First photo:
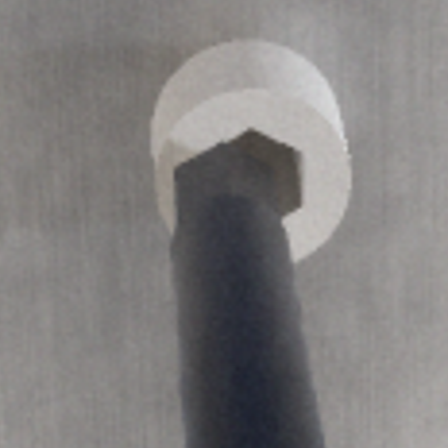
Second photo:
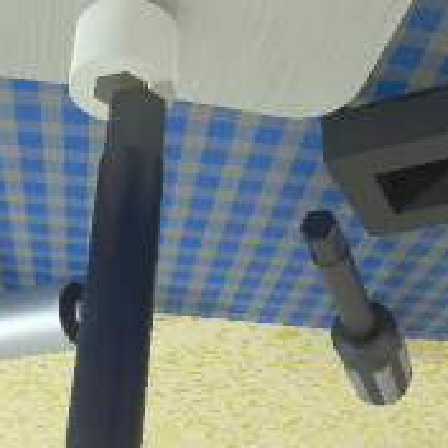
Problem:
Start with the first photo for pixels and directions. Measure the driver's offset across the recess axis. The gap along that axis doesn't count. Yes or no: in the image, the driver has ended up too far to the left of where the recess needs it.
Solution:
Yes
